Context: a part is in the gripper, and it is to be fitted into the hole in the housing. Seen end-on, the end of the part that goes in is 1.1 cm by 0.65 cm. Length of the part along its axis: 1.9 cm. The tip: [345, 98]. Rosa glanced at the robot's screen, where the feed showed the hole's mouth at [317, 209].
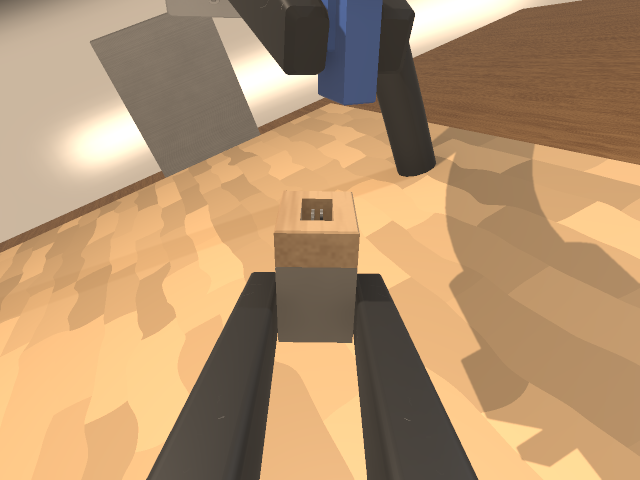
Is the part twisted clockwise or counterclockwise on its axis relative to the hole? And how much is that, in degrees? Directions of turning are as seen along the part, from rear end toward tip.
Counterclockwise, 24°
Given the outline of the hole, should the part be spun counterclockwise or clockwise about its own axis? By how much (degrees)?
Clockwise, 24°
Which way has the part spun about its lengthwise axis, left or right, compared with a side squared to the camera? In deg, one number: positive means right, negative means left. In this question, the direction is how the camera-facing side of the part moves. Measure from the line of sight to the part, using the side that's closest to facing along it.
28
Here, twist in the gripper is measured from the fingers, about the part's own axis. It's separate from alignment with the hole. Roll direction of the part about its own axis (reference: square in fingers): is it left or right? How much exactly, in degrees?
Right, 9°
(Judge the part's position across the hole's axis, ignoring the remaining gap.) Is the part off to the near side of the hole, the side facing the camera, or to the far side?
near
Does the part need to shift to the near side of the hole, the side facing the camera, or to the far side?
far
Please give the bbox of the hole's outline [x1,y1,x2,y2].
[300, 198, 333, 220]
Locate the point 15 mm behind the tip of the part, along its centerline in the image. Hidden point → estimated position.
[348, 7]
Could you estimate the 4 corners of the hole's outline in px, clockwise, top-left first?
[302, 198], [332, 198], [333, 220], [300, 220]
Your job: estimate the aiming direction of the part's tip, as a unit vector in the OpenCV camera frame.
[-0.01, 0.87, 0.49]
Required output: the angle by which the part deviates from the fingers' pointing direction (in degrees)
74°
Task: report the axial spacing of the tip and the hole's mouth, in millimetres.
24 mm
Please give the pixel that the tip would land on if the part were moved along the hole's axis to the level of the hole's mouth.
[340, 215]
